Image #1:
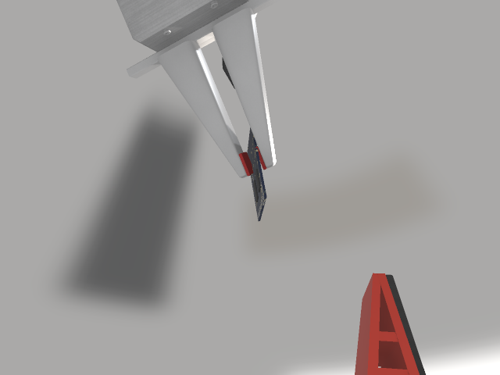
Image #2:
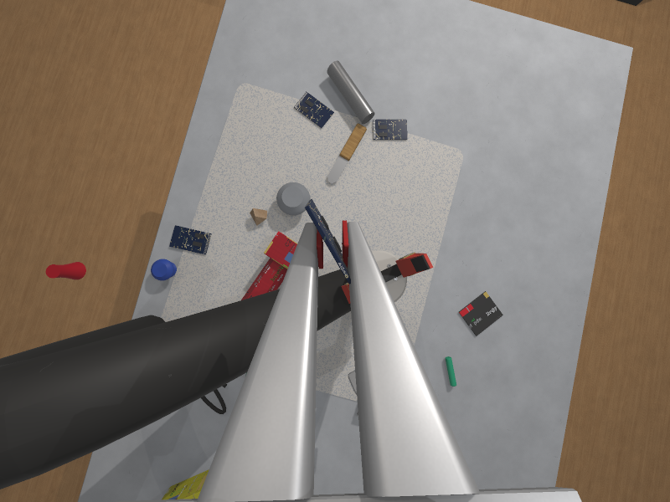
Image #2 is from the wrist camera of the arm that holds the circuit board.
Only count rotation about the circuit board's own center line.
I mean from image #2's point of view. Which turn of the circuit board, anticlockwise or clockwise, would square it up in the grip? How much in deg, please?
clockwise, 28°

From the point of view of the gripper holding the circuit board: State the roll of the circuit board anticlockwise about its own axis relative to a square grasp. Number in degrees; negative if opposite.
28

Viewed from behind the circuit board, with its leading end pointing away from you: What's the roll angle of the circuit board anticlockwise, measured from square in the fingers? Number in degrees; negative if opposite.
28

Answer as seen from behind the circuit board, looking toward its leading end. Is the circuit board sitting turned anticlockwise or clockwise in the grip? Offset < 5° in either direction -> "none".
anticlockwise
